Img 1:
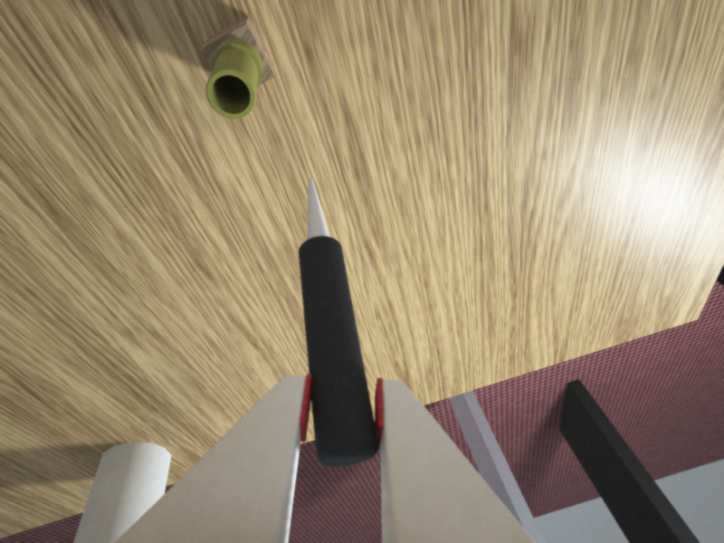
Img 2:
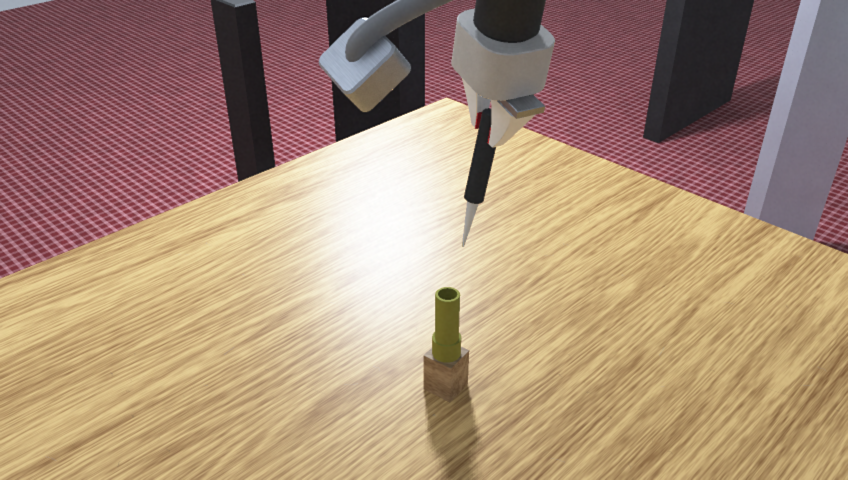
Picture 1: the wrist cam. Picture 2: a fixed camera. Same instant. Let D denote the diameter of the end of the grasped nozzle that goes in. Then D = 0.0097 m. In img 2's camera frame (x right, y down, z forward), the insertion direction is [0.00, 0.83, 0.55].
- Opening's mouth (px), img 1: [231, 95]
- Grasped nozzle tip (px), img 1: [310, 180]
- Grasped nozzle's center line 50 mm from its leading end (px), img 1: [322, 265]
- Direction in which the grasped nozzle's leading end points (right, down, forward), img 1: [-0.17, -0.75, 0.64]
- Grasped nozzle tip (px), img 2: [462, 246]
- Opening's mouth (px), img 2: [447, 294]
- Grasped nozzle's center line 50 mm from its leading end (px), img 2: [475, 190]
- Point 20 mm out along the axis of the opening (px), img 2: [448, 272]
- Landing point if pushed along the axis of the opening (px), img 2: [462, 263]
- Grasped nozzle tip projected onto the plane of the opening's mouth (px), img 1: [307, 164]
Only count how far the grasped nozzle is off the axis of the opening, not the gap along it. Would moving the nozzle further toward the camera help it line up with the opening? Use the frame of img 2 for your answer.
Yes
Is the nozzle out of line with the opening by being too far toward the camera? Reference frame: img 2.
No
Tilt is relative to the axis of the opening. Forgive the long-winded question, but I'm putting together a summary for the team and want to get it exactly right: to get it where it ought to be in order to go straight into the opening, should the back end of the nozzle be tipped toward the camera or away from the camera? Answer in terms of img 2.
Toward
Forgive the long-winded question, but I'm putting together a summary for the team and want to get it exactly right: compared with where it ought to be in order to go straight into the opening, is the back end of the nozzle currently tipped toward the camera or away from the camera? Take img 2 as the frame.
Away
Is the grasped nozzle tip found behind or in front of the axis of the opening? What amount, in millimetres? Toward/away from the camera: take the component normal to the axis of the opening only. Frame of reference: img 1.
Behind, 28.7 mm
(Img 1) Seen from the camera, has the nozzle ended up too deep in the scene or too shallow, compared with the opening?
Too deep
